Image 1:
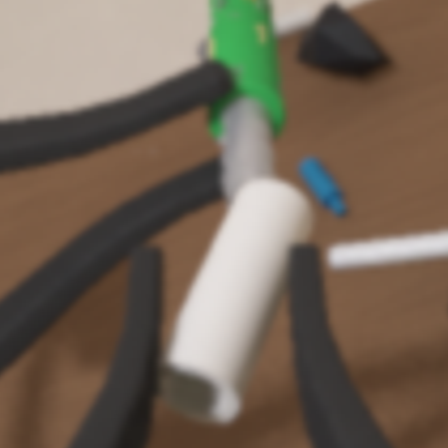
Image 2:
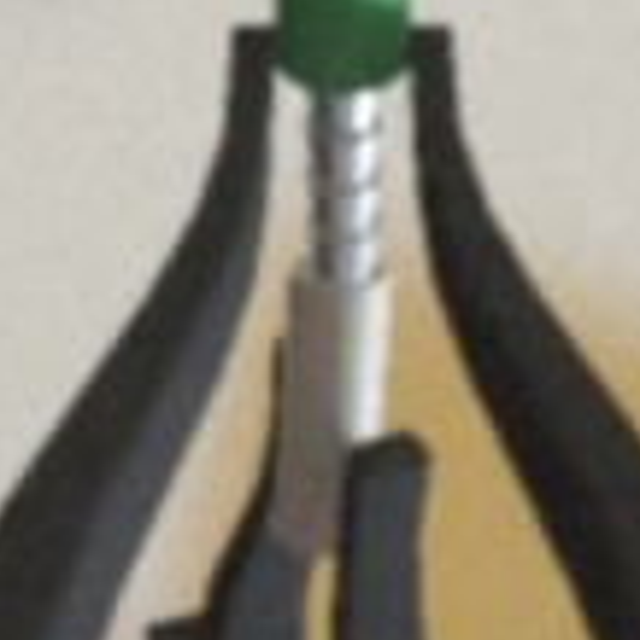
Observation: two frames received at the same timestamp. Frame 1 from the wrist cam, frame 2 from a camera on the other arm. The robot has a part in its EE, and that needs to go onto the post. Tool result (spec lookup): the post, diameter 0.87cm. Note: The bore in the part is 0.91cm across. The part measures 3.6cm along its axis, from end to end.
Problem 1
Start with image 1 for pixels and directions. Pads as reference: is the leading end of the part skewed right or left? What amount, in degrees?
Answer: right, 19.4°

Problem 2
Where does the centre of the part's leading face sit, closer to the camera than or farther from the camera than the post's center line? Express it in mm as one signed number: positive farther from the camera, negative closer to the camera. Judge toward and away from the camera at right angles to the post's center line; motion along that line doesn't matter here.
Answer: -1

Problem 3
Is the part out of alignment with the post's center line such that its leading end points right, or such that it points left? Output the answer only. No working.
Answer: right

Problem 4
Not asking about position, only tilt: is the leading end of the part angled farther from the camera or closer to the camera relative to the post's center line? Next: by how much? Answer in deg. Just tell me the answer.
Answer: closer, 11.8°

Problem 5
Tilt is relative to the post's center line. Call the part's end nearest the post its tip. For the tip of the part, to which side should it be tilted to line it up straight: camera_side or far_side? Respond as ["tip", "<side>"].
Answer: ["tip", "far_side"]
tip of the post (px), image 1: (250, 202)
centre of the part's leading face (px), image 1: (275, 209)
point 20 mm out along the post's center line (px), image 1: (254, 275)
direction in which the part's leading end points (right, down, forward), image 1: [0.29, -0.61, 0.73]
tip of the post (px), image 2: (343, 265)
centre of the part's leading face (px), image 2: (338, 268)
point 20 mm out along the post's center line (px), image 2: (343, 384)
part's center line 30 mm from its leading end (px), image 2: (324, 490)
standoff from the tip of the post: 4 mm
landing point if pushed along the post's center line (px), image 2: (338, 244)
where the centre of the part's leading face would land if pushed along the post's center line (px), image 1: (274, 196)

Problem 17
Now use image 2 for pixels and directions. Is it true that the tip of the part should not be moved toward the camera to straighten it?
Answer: No

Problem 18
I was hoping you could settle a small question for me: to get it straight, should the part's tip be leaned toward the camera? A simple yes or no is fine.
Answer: Yes
